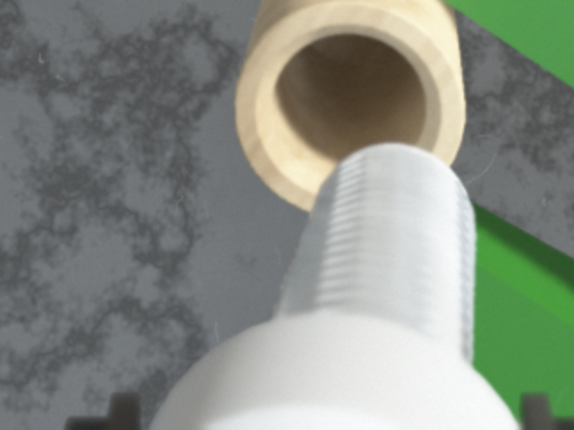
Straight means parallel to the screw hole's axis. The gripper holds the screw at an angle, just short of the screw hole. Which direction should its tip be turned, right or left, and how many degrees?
Left, 4 degrees

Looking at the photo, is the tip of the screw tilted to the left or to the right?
To the right.

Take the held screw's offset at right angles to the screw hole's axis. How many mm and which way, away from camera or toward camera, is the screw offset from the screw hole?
4.2 mm away from the camera.

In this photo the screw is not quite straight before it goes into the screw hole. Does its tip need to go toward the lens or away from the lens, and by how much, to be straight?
Toward the lens, 7°

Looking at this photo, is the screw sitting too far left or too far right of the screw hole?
It's sitting too far right.
